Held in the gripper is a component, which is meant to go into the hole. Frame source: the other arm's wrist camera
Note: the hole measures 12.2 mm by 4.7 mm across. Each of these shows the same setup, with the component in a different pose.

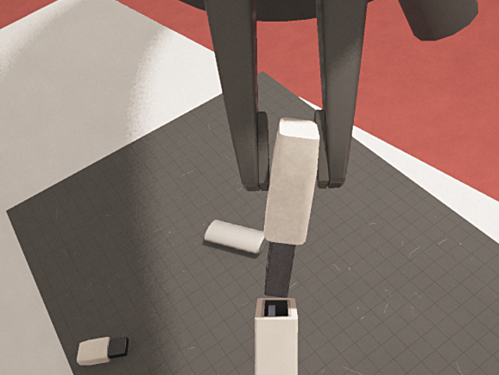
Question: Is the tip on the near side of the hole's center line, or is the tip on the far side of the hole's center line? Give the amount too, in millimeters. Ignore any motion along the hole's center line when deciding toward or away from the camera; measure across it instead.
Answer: 0.0 mm
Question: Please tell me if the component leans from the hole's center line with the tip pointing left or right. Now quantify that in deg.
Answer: left, 7.4°
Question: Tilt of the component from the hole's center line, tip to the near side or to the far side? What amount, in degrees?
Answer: far side, 17.3°
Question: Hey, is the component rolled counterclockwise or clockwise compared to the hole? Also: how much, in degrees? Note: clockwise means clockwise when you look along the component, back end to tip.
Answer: counterclockwise, 0.2°
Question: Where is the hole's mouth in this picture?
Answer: [276, 308]
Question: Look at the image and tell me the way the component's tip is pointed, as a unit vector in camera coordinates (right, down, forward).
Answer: [-0.13, 0.94, 0.32]
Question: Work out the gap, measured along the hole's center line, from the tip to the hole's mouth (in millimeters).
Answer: 5.4 mm

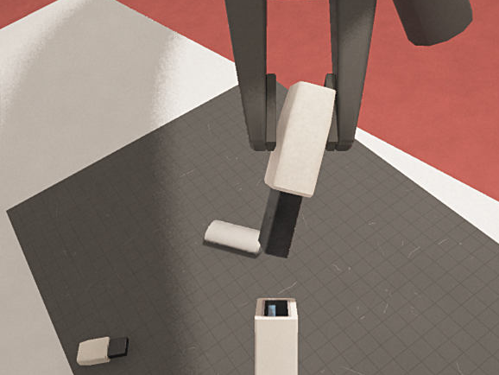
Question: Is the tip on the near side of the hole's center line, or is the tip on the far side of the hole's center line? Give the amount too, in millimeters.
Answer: near side, 3.5 mm
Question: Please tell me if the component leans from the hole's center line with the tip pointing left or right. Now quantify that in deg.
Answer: left, 13.9°
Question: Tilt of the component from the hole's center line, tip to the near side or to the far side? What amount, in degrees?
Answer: far side, 0.7°
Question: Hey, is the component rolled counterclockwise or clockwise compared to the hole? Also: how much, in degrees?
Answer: counterclockwise, 8.3°
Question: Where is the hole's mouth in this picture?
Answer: [276, 308]
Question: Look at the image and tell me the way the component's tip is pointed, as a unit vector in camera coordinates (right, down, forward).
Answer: [-0.24, 0.97, 0.04]
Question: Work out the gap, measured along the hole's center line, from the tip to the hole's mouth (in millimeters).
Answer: 12.3 mm

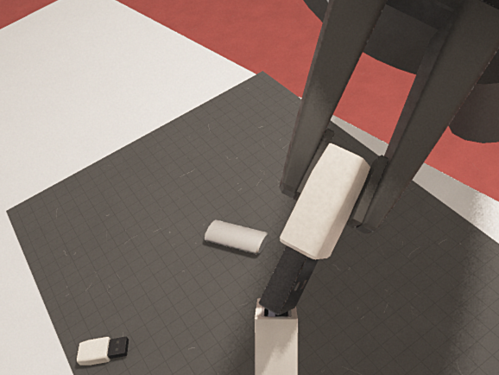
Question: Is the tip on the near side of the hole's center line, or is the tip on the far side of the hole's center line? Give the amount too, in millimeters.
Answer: near side, 5.6 mm
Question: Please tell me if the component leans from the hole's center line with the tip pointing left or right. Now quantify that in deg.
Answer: left, 26.0°
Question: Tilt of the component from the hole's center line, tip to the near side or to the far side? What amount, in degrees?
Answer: near side, 0.9°
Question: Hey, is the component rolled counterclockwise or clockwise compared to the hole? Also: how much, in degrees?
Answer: clockwise, 18.1°
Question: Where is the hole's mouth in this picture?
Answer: [276, 308]
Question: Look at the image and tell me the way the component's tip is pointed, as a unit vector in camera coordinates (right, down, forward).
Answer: [-0.44, 0.90, 0.01]
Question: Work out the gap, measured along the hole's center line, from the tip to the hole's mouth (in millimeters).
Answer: 1.8 mm

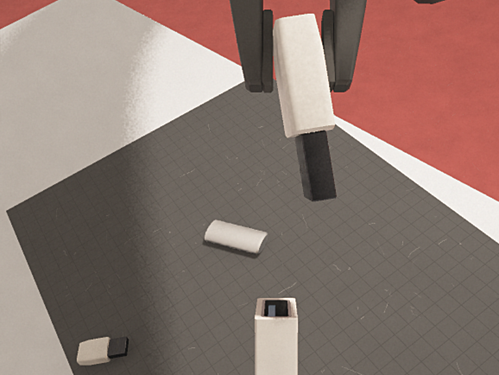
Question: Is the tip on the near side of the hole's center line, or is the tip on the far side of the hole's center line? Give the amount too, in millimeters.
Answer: near side, 7.8 mm
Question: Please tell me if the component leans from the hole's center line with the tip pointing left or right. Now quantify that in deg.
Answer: right, 9.3°
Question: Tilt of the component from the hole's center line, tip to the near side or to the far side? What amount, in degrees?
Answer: far side, 0.7°
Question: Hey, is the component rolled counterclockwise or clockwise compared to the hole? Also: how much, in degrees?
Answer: counterclockwise, 3.6°
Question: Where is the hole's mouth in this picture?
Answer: [276, 308]
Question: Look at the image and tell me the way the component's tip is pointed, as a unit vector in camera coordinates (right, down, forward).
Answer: [0.16, 0.99, 0.04]
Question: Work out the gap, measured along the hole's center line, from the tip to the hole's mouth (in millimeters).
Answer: 22.7 mm

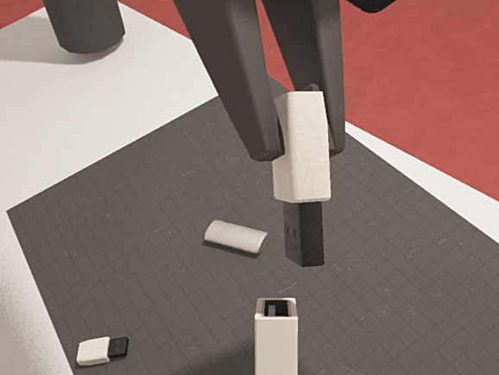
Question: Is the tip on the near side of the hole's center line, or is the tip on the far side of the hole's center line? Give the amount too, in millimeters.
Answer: near side, 3.2 mm
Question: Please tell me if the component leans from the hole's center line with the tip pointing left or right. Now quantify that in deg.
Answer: right, 2.8°
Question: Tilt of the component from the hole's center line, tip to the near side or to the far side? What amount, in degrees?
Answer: far side, 0.1°
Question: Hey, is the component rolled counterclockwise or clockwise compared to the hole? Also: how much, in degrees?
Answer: counterclockwise, 13.6°
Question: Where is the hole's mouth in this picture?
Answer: [276, 308]
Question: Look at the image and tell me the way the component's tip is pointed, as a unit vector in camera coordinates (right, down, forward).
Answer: [0.05, 1.00, 0.03]
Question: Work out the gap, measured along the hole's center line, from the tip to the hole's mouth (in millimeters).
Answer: 10.1 mm

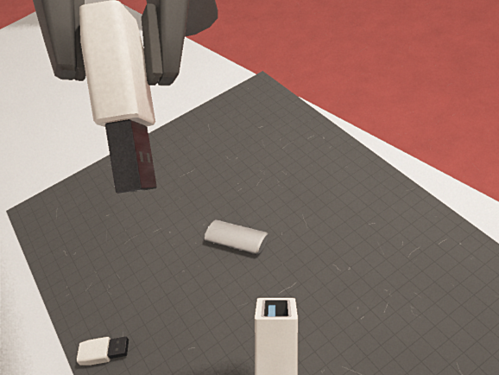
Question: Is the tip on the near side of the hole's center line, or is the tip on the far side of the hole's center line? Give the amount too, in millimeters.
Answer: near side, 8.4 mm
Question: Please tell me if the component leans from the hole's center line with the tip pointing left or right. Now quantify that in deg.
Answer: right, 8.8°
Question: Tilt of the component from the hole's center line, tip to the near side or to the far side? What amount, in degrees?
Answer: near side, 3.2°
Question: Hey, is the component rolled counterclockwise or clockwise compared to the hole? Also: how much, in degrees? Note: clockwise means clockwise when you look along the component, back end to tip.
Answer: clockwise, 0.1°
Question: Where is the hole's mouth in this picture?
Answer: [276, 308]
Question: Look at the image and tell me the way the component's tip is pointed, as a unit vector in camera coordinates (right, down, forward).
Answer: [0.16, 0.99, -0.01]
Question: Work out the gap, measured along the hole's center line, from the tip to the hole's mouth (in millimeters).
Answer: 24.2 mm

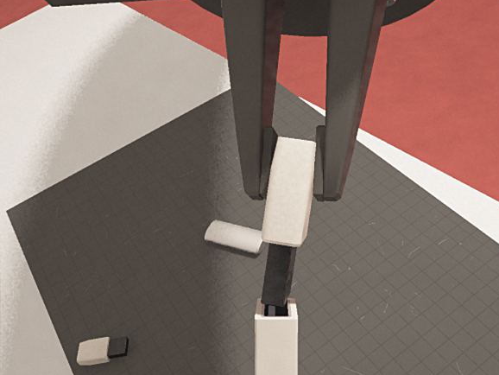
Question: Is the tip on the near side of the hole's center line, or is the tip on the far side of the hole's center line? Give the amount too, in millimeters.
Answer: 0.0 mm
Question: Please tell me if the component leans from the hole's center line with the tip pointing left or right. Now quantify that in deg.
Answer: left, 8.2°
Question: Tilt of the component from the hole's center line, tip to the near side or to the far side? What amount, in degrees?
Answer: far side, 0.2°
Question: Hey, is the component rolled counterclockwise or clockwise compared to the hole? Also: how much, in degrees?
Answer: clockwise, 7.8°
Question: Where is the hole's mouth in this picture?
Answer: [276, 308]
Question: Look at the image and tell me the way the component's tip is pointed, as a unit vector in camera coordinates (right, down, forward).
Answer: [-0.14, 0.99, 0.03]
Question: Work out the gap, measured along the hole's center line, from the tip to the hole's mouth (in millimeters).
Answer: 1.9 mm

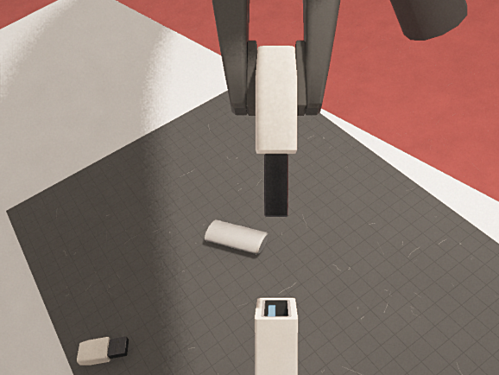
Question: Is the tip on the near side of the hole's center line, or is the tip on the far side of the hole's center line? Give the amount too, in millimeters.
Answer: 0.0 mm
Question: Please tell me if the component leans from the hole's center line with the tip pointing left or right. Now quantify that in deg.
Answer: 0.0°
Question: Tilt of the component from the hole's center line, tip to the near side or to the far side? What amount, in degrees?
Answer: 0.0°
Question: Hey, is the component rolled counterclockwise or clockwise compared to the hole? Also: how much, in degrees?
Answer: 0.0°
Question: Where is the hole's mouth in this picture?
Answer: [276, 308]
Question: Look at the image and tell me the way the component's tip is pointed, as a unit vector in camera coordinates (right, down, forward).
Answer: [0.00, 1.00, 0.03]
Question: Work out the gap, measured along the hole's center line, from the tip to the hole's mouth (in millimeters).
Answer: 18.9 mm
